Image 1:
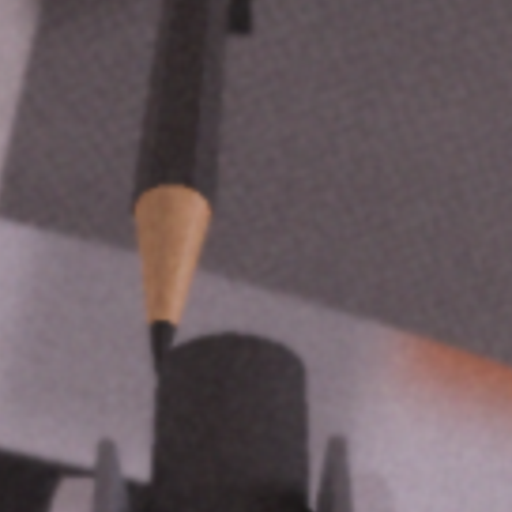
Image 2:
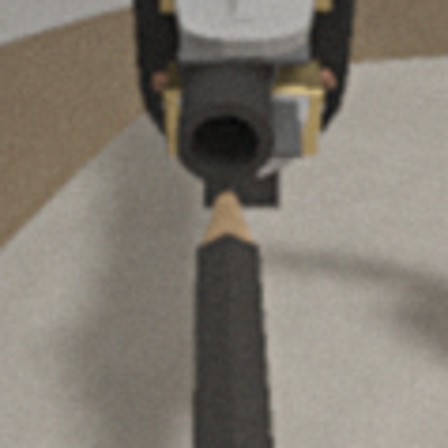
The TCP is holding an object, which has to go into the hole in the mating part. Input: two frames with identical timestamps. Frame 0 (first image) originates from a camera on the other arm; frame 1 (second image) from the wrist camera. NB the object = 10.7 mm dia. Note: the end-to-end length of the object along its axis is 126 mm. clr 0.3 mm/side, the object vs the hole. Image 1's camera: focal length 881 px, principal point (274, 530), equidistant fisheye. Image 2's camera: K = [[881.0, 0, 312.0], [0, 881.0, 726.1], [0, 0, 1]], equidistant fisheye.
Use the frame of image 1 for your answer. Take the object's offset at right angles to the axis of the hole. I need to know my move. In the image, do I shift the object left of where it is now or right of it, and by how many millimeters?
Right of it, 7.9 mm

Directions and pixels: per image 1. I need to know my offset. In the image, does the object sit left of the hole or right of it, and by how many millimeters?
Left of it, 7.9 mm

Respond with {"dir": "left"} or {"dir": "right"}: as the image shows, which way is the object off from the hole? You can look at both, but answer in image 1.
{"dir": "left"}
